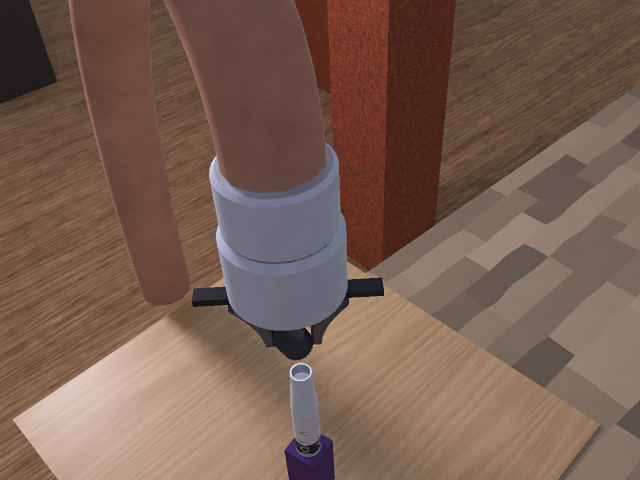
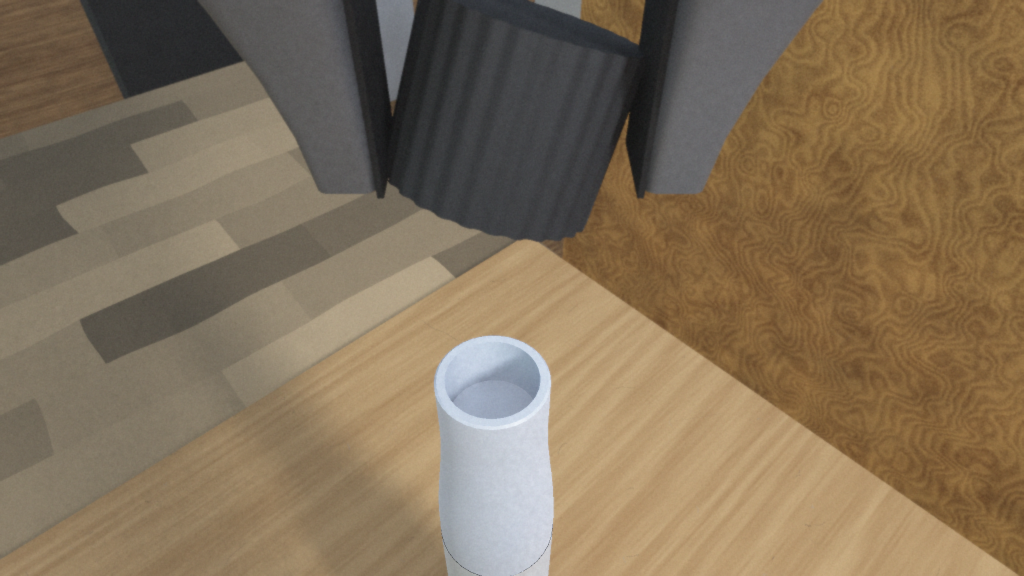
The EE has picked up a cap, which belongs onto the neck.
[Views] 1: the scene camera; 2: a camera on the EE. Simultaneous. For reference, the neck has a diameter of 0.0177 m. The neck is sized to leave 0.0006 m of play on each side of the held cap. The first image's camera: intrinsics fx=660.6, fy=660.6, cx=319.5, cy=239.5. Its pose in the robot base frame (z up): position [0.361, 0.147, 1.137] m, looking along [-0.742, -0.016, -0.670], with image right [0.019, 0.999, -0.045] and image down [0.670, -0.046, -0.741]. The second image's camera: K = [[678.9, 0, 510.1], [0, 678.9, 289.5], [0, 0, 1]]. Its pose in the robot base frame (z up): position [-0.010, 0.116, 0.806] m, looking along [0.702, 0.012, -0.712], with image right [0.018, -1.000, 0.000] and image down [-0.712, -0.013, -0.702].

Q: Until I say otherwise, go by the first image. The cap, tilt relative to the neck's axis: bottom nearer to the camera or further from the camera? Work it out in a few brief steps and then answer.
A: Bottom at (297, 344)
10 mm back along its center line: (292, 339)
If it were straight, that would be at (296, 335)
The difference has a component of 2.7 px nearer to the camera
At about 1.08 px/mm, that's 2.7 / 1.08 = 2.5 mm
Its top leans asin(2.5 / 10) = 14° that way, so its bottom points further from the camera
So: further
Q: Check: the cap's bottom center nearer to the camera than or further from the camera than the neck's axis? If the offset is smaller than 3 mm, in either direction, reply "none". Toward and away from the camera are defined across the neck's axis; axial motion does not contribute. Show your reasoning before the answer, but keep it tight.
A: The first image: bottom at (297, 344), neck at (300, 371)
The second image: bottom at (486, 189), neck at (492, 378)
Let g be the gap along the axis, d the offset away from the first image's camera, and s the offset to the right in the first image
s ≈ -0.1 mm
In the first image it looks 19.7 mm out along the axis: 0.6 g + 0.8 d = 19.7
In the second image it looks 21.8 mm out along the axis: 0.6 g - 0.8 d - 0.02 s = 21.8
Solving: g = 34.6 mm, d = -1.3 mm
So: none
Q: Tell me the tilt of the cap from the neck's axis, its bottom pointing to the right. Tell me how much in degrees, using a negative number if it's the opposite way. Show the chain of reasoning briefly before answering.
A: Bottom at (297, 344)
10 mm back along its center line: (292, 339)
If it were straight, that would be at (296, 335)
The difference has a component of 4.2 px to the left
At about 1.39 px/mm, that's 4.2 / 1.39 = 3.0 mm
Its top leans asin(3.0 / 10) = 17° that way, so its bottom points to the right
So: 17
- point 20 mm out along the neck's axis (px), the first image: (299, 355)
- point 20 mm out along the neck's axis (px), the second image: (489, 284)
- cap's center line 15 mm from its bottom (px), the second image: (525, 61)
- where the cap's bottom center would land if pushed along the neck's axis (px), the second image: (492, 372)
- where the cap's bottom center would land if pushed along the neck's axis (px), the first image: (300, 373)
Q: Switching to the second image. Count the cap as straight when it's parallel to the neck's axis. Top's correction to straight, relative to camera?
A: 15° toward the camera.
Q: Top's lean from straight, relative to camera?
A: 15° away from the camera.
